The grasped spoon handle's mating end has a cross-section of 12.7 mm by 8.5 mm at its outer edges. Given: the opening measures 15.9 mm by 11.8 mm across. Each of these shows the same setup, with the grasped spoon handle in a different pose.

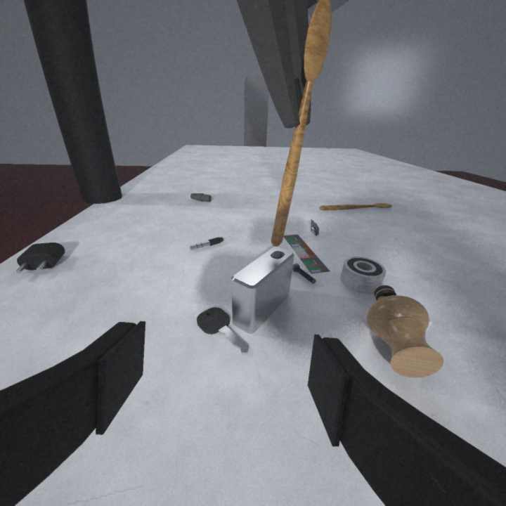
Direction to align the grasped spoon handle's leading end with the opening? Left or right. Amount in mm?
2.5 mm right
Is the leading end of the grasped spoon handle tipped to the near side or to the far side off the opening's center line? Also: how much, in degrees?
1.5° to the near side
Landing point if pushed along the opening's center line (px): [274, 255]

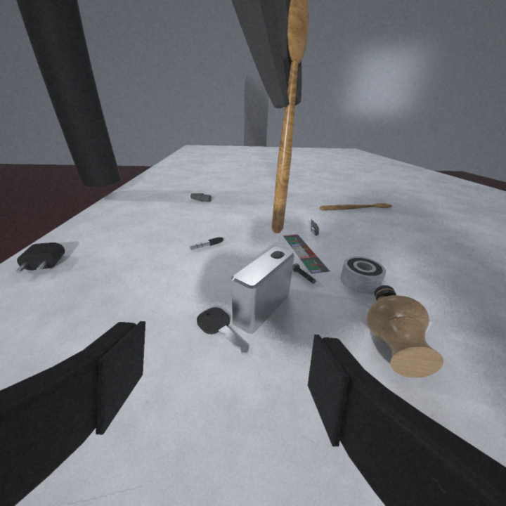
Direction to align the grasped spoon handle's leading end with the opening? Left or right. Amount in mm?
2.4 mm right
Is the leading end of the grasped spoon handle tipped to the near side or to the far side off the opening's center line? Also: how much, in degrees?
10.3° to the near side
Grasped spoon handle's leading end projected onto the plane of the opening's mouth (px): [274, 256]

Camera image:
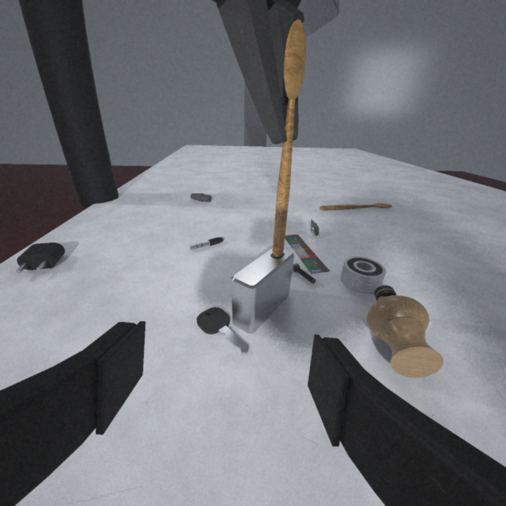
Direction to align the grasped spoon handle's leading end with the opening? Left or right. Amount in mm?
0.0 mm
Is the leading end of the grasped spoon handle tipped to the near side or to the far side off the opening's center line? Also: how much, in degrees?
0.0°
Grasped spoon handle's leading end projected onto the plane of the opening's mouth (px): [277, 254]

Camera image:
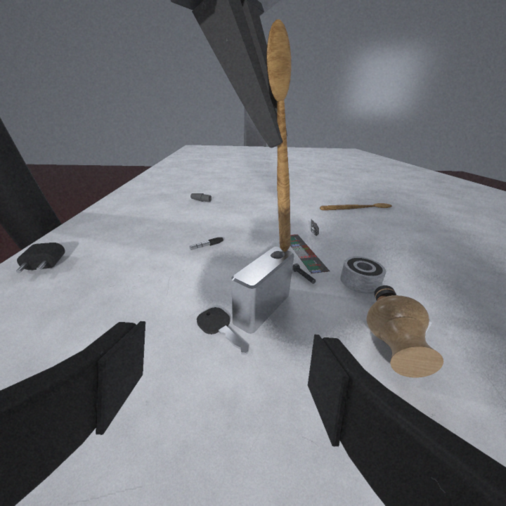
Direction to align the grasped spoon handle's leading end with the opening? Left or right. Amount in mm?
6.9 mm left
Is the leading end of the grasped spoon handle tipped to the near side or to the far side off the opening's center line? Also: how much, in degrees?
6.5° to the far side
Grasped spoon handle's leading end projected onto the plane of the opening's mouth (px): [285, 250]

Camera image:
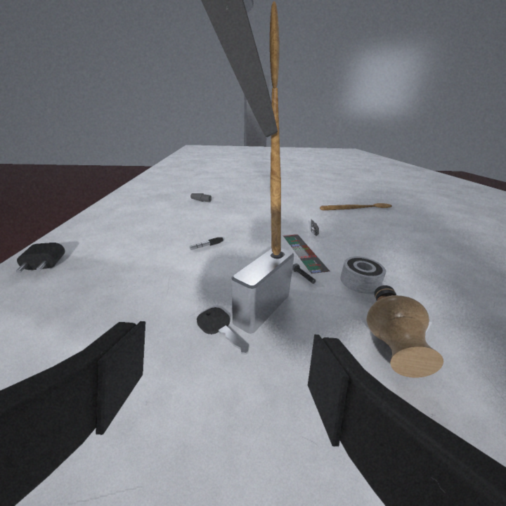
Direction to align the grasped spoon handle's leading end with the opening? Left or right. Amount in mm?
1.4 mm right
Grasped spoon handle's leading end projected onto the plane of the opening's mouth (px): [275, 258]

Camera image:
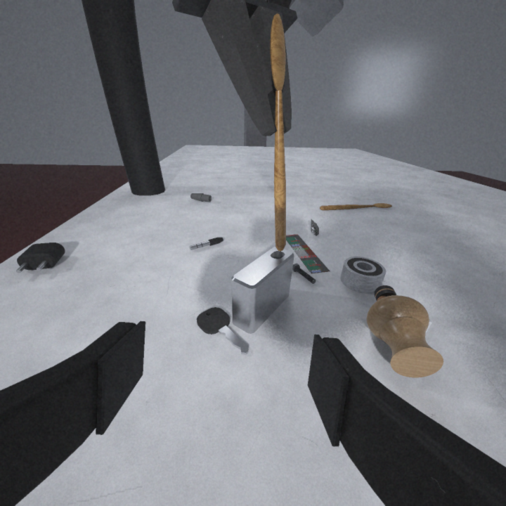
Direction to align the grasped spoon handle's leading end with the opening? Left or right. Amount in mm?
2.5 mm left
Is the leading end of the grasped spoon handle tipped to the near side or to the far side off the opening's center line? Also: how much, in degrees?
3.0° to the near side
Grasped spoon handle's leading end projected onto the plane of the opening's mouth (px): [280, 255]

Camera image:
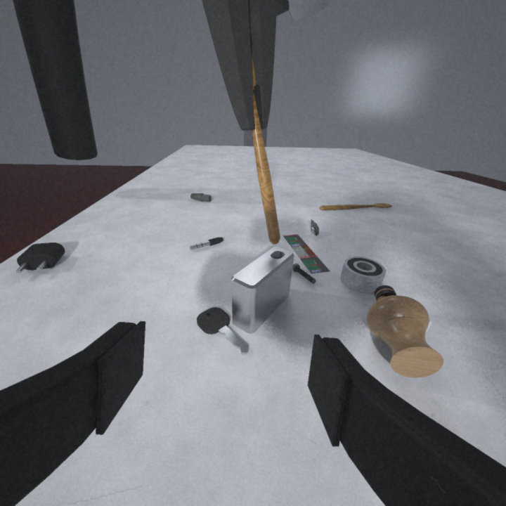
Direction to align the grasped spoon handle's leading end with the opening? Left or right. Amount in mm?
3.0 mm right
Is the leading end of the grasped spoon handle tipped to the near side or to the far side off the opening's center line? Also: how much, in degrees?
7.7° to the near side
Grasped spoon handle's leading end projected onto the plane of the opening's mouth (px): [274, 252]
